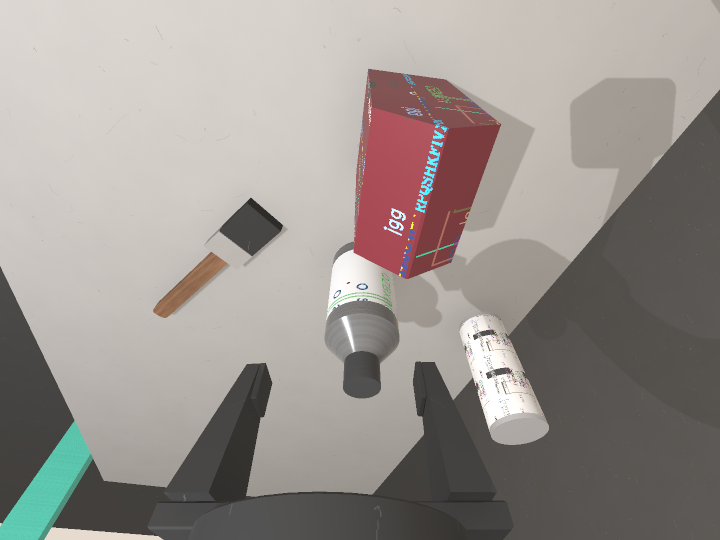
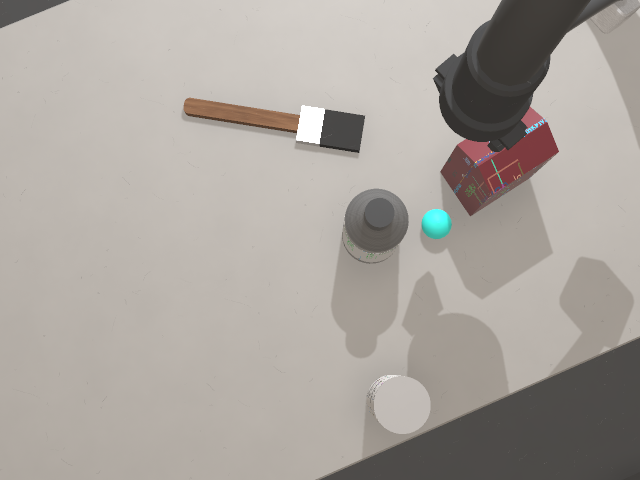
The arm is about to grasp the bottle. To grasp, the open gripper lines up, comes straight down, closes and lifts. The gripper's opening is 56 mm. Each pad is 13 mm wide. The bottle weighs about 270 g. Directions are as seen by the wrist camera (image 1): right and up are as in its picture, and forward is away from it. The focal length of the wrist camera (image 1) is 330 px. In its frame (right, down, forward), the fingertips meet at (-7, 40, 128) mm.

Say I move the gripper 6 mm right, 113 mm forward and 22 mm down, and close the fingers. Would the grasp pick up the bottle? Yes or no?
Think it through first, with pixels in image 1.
Open fingertips: (319, 354) and (396, 354)
Their height above the table: 135 mm
Way in: clear.
The fingers overlap it by 14 mm from their tips.
They meet a corner or a slope.
That's too steep for friction to hold.
Answer: No
